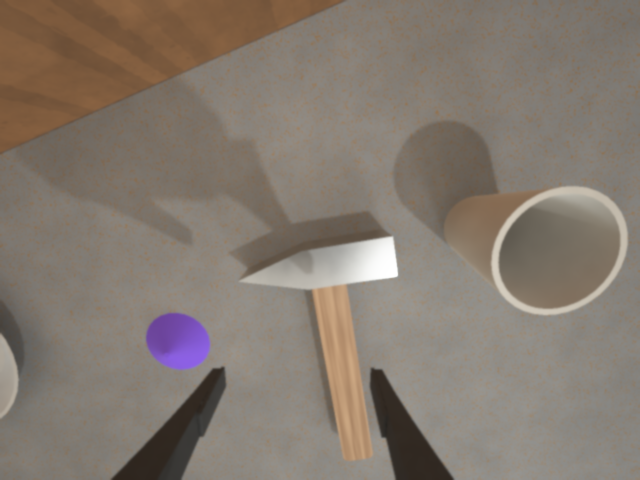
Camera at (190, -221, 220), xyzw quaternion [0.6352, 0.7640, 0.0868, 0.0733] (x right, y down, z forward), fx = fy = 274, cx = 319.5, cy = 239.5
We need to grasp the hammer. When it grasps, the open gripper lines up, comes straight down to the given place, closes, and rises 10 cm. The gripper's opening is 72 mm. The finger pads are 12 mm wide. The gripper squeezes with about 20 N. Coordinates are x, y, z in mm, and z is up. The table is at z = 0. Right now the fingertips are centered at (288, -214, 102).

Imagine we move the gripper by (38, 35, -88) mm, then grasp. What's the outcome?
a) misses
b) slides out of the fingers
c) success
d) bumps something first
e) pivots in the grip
e
